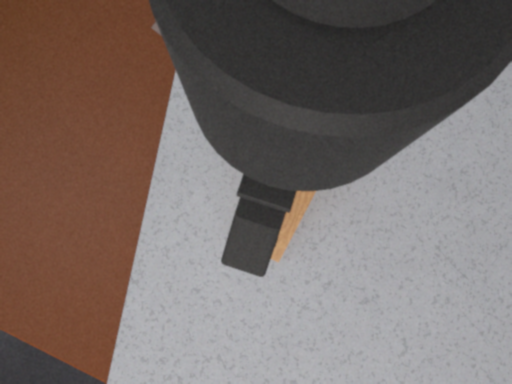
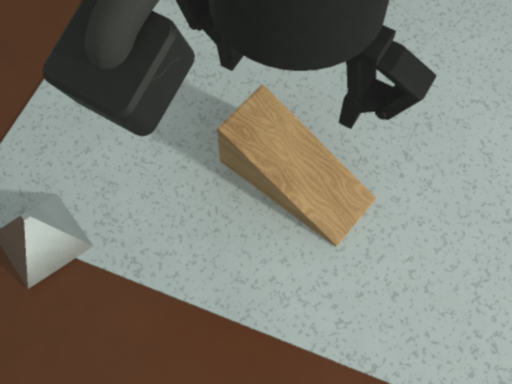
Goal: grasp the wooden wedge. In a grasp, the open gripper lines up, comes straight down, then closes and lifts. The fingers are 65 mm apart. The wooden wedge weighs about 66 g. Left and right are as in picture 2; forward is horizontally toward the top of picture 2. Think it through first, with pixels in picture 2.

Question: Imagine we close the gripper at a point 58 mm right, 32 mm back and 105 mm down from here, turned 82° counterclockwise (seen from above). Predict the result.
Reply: Open fingertips: [342, 259] and [398, 189]
Their height above the table: 9 mm
Way in: clear.
Between the pads: nothing. They close 17 mm to the side of it.
Answer: The fingers miss it, and close on air.
